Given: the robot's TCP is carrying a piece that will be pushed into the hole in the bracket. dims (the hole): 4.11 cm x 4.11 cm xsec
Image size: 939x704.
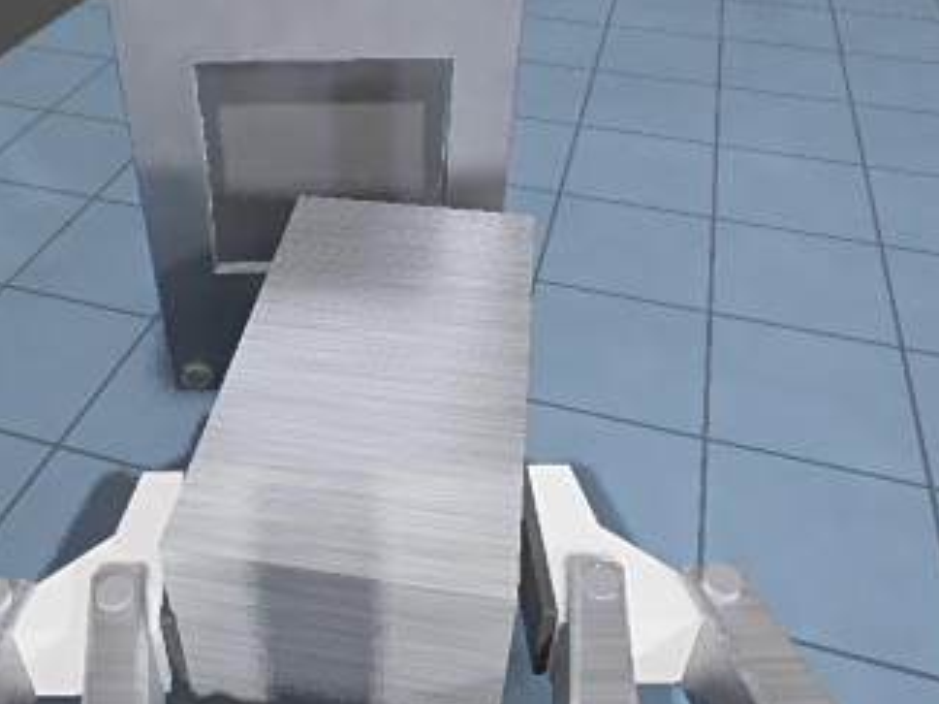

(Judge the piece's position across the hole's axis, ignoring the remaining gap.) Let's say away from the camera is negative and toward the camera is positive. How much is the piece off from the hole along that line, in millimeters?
-25.0 mm

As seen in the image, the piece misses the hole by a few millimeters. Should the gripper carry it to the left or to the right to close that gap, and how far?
To the left, 14.8 mm

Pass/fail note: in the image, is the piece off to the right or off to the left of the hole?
Off to the right

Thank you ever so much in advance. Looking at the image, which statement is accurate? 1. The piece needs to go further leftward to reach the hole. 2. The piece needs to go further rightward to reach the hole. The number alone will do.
1

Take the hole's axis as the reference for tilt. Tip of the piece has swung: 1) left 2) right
2

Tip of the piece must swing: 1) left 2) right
1

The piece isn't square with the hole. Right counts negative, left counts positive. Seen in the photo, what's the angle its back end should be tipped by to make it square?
-10.8°
